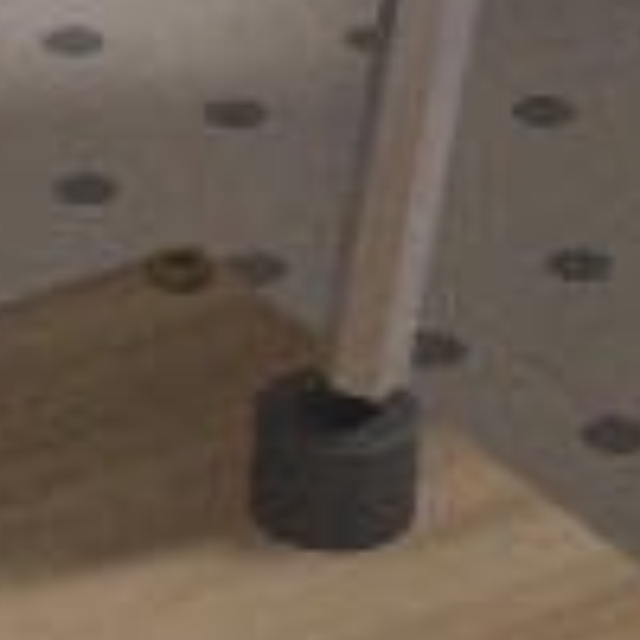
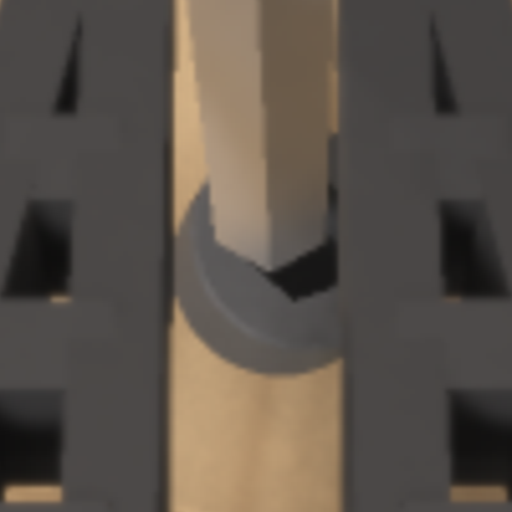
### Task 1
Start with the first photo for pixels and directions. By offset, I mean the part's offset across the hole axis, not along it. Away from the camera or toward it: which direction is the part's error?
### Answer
Toward the camera.
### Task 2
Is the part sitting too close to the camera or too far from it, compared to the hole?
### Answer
Too close
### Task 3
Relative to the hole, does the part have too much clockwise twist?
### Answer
No.
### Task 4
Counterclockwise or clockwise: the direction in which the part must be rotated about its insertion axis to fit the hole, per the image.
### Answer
clockwise
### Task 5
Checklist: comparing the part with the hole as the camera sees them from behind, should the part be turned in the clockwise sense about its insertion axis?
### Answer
Yes
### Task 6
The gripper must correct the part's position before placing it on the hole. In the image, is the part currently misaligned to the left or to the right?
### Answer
To the right
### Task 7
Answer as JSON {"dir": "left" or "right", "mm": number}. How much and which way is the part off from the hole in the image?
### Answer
{"dir": "right", "mm": 2.0}
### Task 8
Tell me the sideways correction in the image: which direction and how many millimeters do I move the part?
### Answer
Left, 2.0 mm
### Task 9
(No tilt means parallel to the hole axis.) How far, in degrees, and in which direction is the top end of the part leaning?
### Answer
6° to the right
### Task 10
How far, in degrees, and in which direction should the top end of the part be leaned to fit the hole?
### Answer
6° to the left
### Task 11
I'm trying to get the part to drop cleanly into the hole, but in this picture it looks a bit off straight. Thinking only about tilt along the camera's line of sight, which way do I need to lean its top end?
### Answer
Away from the camera
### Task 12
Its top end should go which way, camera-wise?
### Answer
Away from the camera.
